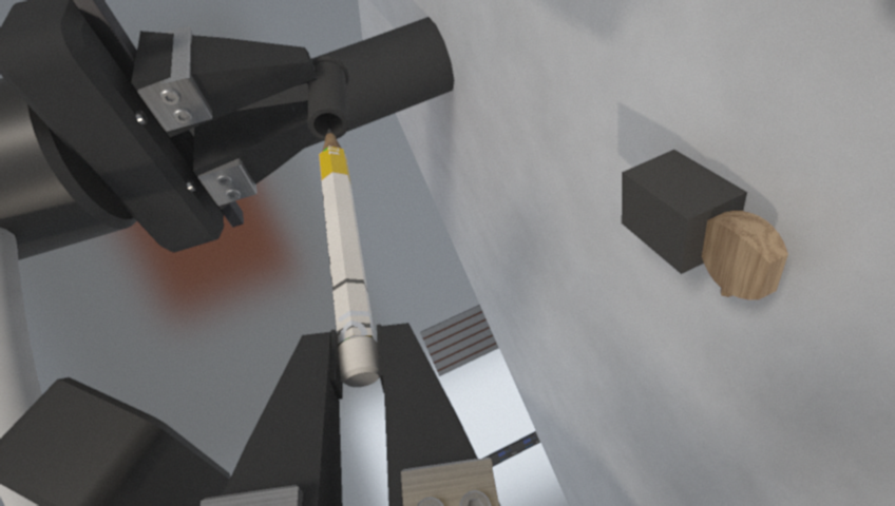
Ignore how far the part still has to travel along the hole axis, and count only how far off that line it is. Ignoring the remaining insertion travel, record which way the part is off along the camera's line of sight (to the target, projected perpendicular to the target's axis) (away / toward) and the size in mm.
Away, 1.5 mm
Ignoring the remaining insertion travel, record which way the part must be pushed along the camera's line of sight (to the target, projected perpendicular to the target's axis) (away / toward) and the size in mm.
Toward, 1.5 mm
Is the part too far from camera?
Yes
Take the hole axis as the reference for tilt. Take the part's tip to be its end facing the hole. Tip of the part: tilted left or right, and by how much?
Left by 3°
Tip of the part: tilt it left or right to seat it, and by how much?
Right by 3°
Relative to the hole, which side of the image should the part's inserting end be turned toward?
Right
